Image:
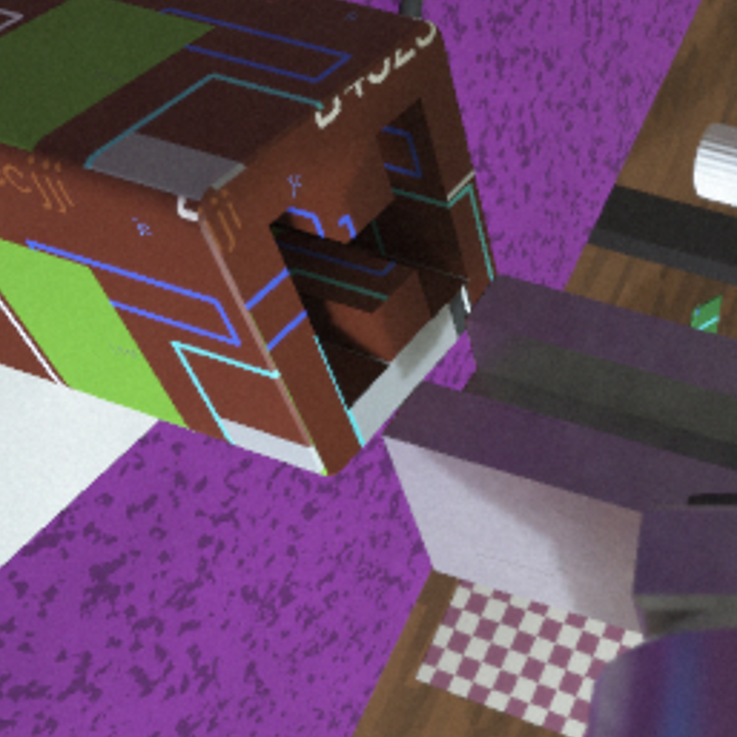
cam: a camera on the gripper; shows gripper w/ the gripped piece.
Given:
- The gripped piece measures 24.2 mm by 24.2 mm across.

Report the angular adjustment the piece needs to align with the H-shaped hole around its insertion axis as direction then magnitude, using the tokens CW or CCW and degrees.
CW 2

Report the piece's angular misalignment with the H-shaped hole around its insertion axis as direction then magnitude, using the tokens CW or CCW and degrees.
CCW 2

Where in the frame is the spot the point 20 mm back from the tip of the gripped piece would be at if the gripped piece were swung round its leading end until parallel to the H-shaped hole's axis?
(624, 477)

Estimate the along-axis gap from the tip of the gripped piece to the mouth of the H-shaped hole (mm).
13 mm

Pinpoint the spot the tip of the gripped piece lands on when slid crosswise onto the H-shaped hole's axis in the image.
(485, 287)

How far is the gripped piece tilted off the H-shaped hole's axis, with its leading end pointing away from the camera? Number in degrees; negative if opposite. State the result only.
-5

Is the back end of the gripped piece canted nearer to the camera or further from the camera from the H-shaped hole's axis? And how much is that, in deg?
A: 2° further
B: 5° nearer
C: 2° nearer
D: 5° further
D

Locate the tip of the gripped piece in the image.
(461, 424)

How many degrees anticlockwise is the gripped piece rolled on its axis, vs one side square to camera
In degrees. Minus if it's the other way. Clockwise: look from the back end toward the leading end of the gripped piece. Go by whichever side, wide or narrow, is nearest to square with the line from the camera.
-34

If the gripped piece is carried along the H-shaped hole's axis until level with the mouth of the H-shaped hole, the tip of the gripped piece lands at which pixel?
(363, 392)

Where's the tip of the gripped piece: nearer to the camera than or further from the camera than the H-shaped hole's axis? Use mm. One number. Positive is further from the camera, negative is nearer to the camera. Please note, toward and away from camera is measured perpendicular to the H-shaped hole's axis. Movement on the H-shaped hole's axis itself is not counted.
3
